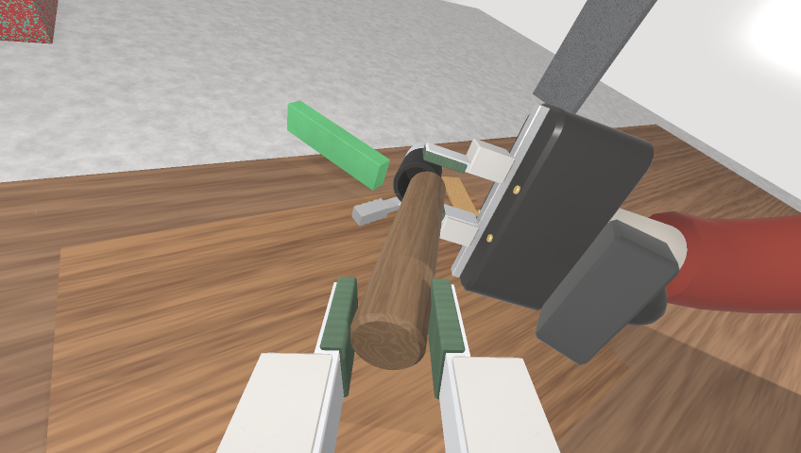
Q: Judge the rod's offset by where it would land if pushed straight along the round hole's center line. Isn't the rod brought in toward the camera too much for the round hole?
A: Yes

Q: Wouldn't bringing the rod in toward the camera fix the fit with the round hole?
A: No

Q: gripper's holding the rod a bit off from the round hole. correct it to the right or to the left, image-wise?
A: to the left

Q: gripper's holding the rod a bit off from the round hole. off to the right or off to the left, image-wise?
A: to the right

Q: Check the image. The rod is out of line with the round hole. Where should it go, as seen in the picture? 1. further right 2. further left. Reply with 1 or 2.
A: 2

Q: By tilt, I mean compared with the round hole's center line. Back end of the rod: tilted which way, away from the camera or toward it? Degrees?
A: Away from the camera, 2.4°

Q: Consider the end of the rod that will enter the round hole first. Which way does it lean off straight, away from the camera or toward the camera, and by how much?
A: Toward the camera, 2.4°
